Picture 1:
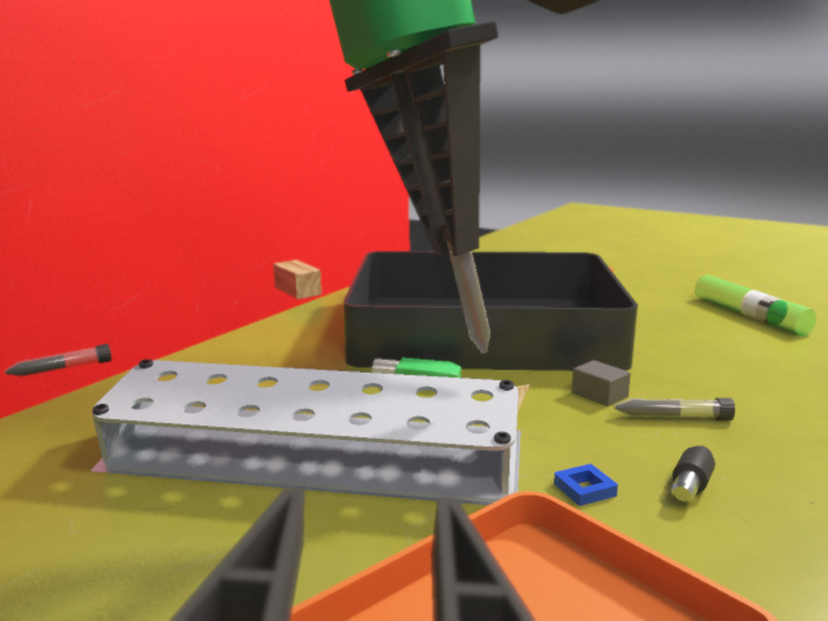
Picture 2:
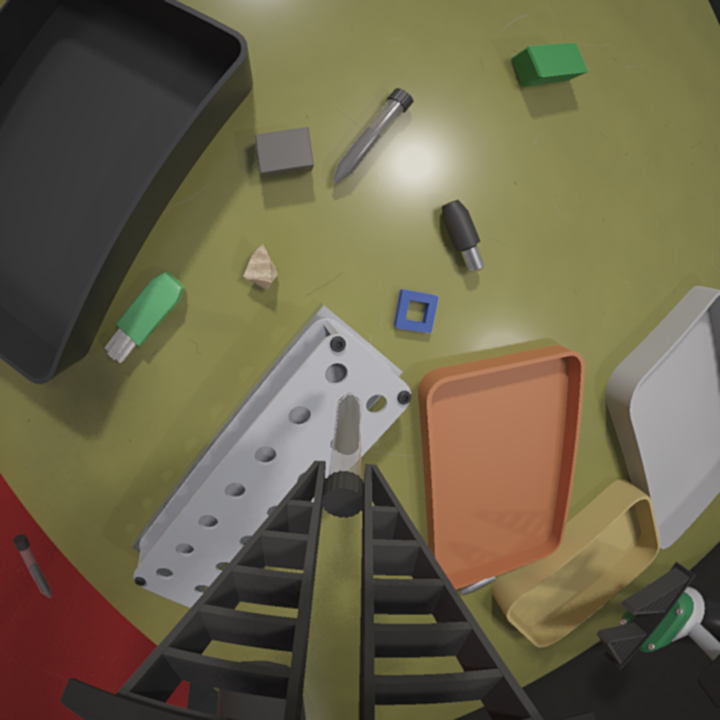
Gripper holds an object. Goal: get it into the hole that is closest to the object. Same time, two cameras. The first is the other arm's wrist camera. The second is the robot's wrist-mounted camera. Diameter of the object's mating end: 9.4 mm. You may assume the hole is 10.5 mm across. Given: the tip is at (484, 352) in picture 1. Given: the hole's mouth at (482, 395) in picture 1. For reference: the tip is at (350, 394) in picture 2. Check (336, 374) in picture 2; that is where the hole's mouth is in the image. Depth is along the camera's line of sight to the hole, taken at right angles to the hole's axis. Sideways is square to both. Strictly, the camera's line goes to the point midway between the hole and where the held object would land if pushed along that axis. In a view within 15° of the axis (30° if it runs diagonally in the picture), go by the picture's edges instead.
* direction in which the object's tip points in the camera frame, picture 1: [0.24, 0.94, 0.22]
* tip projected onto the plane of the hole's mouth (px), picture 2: (337, 373)
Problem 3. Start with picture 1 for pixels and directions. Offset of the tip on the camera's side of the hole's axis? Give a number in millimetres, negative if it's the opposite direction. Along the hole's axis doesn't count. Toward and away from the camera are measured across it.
0.2
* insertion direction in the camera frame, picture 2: [-0.27, -0.35, 0.90]
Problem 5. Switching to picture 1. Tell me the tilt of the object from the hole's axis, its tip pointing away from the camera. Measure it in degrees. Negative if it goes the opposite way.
-10
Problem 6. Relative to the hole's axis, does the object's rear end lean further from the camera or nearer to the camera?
further
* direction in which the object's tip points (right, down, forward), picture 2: [0.01, -0.43, 0.90]
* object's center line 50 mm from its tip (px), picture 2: (344, 479)
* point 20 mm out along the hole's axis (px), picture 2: (347, 392)
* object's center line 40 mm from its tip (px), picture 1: (463, 265)
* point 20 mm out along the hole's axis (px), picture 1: (482, 356)
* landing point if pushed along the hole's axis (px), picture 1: (483, 395)
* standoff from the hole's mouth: 22.5 mm
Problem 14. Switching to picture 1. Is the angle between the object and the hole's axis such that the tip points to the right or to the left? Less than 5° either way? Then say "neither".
right
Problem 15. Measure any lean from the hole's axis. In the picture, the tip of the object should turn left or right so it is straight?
left
